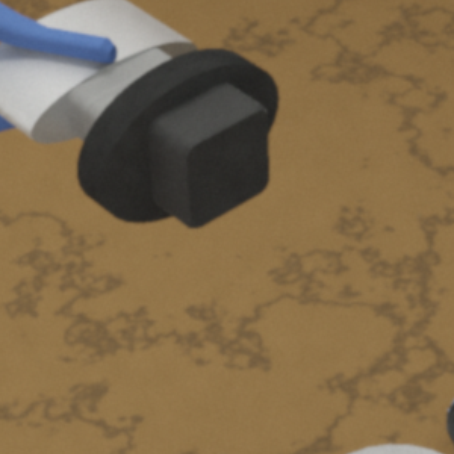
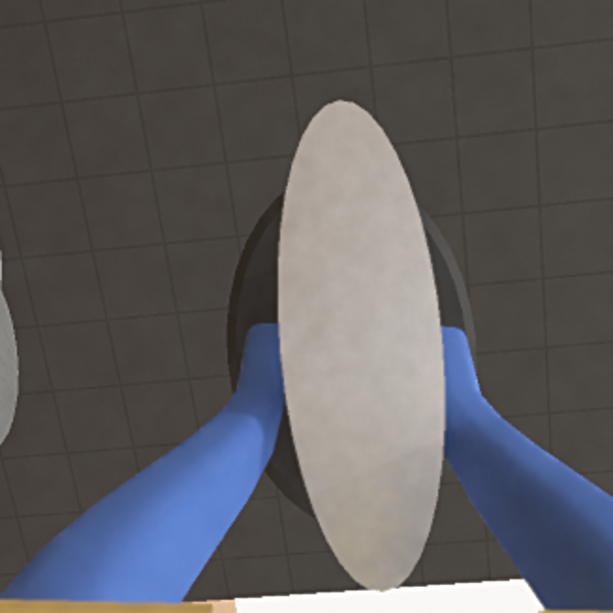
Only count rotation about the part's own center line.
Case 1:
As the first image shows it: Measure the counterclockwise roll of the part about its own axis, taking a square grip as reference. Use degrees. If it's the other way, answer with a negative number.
-6
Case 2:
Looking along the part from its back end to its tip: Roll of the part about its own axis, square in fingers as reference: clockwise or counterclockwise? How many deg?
6° counterclockwise
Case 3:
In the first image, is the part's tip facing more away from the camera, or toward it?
Toward
